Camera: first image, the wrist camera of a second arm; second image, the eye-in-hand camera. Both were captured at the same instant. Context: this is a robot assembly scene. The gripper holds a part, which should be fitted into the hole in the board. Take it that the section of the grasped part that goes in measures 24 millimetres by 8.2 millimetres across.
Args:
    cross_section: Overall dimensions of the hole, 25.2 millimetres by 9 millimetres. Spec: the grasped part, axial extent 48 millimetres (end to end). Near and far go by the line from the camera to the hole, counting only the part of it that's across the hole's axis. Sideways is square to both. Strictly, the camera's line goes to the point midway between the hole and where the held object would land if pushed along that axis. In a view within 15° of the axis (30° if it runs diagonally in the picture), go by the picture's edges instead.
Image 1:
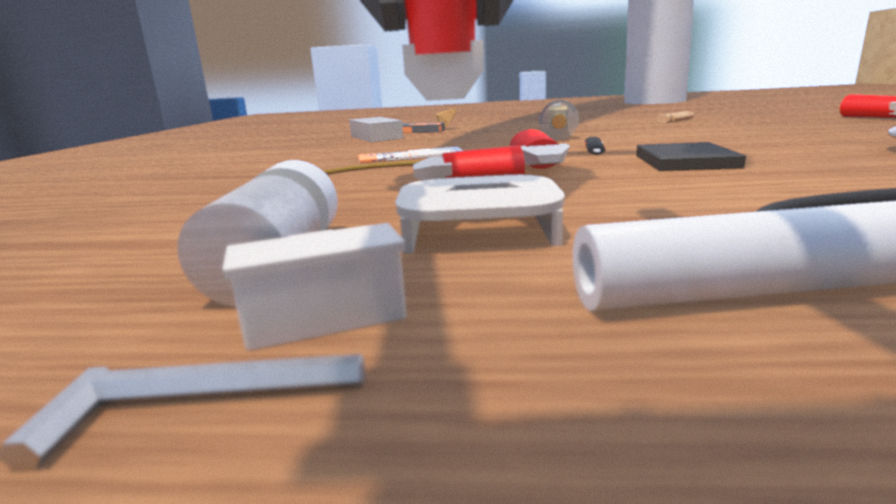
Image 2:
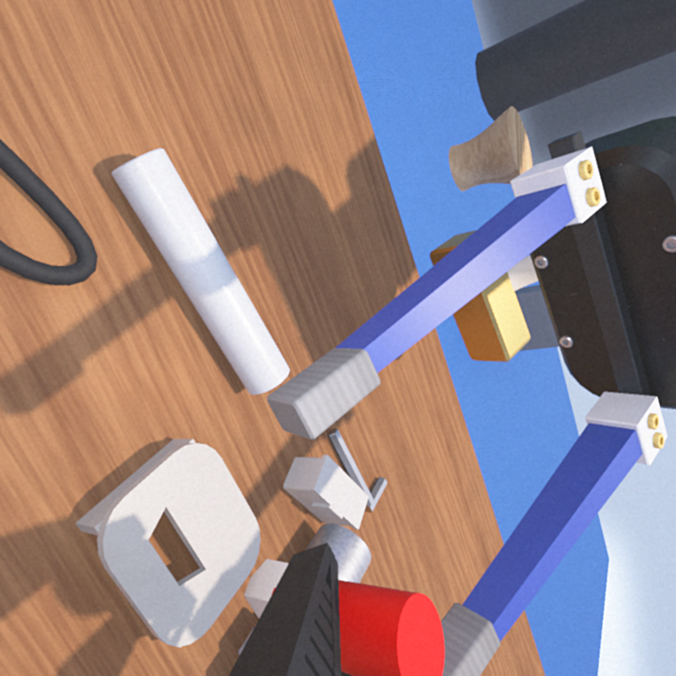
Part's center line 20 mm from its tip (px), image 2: (315, 616)
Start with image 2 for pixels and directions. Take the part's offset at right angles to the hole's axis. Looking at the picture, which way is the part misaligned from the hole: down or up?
Down
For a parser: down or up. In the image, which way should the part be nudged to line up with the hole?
up
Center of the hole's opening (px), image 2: (175, 550)
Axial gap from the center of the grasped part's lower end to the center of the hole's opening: 28 mm
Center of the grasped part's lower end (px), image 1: (445, 99)
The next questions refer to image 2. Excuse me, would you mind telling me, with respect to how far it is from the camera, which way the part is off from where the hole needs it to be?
Too far from the camera
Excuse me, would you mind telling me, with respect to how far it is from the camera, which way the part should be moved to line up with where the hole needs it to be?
Nearer the camera
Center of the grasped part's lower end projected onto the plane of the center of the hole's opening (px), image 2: (190, 581)
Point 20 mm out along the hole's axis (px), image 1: (480, 124)
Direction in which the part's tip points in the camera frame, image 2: [-0.79, 0.13, 0.59]
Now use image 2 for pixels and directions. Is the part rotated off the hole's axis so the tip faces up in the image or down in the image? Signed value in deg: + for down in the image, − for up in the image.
0
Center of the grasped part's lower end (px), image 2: (256, 600)
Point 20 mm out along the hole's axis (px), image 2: (220, 560)
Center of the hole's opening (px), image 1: (482, 186)
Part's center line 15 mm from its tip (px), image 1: (442, 48)
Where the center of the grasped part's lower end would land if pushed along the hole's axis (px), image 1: (450, 187)
